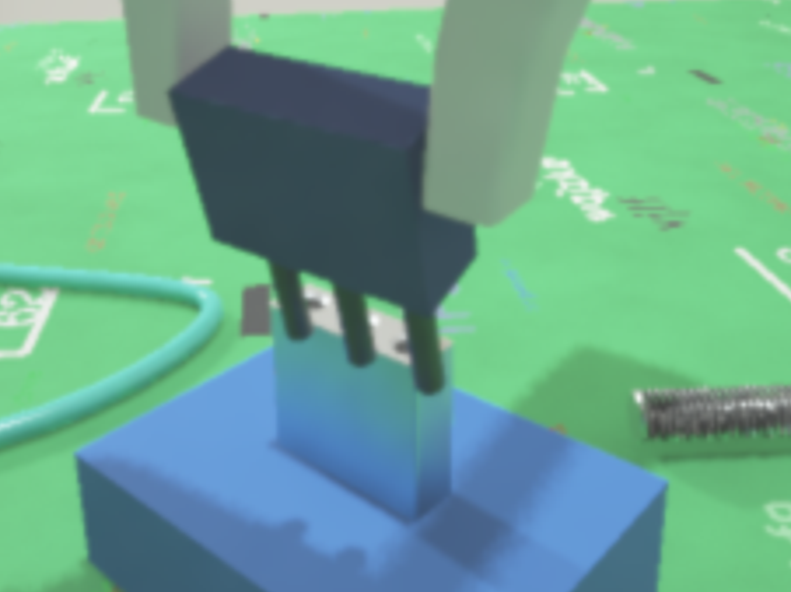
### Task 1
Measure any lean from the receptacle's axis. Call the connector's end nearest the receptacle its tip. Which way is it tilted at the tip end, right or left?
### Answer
right
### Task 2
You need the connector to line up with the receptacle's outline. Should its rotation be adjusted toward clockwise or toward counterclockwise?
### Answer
It should be adjusted toward clockwise.
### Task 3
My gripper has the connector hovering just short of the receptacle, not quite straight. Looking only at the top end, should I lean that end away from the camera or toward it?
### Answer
Away from the camera.
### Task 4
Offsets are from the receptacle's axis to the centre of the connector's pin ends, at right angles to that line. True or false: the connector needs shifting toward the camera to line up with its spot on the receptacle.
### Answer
False
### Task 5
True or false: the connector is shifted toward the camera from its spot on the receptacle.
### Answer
True
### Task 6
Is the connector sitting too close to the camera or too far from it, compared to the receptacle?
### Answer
Too close
